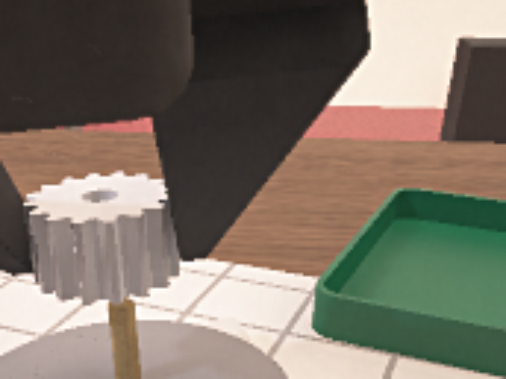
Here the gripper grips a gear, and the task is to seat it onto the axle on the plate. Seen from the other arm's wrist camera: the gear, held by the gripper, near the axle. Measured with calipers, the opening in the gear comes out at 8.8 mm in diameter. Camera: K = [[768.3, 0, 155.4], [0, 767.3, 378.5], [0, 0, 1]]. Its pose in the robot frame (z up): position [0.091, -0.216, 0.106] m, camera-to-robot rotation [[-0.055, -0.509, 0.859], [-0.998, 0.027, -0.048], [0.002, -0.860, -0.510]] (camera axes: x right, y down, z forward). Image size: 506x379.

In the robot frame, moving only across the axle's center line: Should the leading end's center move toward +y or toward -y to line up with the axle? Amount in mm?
-y, 2 mm
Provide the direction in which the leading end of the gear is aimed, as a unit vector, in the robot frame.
[0.01, -0.06, -1.00]
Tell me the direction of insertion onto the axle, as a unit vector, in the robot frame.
[0.01, -0.07, -1.00]
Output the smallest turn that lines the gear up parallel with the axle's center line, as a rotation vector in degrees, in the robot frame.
[0, 0, 0]
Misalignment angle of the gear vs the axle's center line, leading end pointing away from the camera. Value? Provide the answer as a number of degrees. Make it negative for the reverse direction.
0
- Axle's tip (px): (120, 301)
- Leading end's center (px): (108, 272)
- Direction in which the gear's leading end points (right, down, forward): [0.06, 0.85, 0.52]
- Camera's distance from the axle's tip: 19.4 cm
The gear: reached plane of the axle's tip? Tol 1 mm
No
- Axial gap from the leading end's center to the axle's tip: 8 mm
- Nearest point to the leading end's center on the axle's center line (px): (117, 271)
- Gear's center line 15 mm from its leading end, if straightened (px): (101, 213)
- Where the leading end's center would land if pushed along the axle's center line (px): (111, 303)
